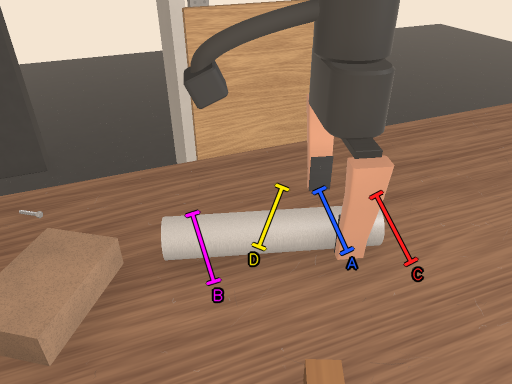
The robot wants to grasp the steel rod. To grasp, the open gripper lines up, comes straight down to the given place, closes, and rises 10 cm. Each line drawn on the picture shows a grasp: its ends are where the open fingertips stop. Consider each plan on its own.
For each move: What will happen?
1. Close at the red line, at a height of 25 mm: It slips out as the fingers close.
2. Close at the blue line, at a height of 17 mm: It swings in the fingers, since they grip too far from its center of mass.
